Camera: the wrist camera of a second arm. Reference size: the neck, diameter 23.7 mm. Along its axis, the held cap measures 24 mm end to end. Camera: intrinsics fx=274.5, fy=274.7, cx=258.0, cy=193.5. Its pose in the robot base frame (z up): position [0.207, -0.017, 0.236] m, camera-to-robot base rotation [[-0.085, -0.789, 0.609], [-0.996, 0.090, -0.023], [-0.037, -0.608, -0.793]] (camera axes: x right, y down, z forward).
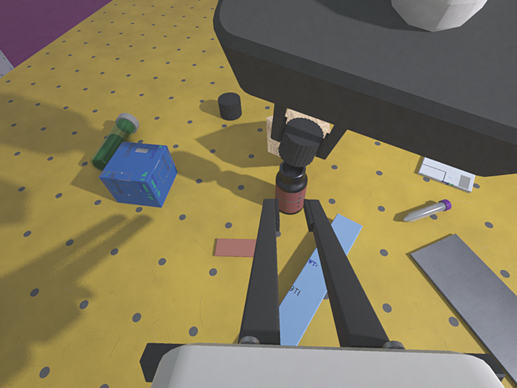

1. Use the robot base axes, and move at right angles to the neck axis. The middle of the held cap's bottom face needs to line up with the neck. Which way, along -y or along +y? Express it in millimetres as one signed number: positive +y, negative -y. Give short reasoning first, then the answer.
Move right ≈ -1.8 mm, along [-0.23, -0.97, 0.00]
Move to the far side ≈ 2.1 mm, along [0.97, -0.23, 0.00]
y: -1.8 × -0.97 + 2.1 × -0.23 = 1.3 mm
Answer: 1.3
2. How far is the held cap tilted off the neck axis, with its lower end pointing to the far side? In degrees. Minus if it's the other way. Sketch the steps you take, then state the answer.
Lower end at (296,152)
20 mm back along its center line: (302,135)
If it were straight, that would be at (297,133)
The difference has a component of 1.0 px to the near side
At about 0.86 px/mm, that's 1.0 / 0.86 = 1.2 mm
Its top leans asin(1.2 / 20) = 3° that way, so its lower end points to the far side
Answer: 3
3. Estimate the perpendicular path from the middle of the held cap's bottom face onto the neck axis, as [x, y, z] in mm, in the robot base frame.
[2.4, 1.2, 0.0]
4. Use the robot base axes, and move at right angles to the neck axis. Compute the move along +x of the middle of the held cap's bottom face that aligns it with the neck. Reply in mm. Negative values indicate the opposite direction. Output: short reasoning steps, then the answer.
Move right ≈ -1.8 mm, along [-0.23, -0.97, 0.00]
Move to the far side ≈ 2.1 mm, along [0.97, -0.23, 0.00]
x: -1.8 × -0.23 + 2.1 × 0.97 = 2.5 mm
Answer: 2.5
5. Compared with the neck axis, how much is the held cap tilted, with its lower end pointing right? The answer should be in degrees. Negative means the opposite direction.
-11
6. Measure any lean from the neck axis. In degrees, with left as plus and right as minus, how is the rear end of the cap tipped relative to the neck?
-11°
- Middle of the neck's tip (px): (292,167)
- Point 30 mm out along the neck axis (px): (294,142)
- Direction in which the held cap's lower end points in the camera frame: [-0.15, 0.53, 0.83]
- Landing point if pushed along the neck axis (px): (294,169)
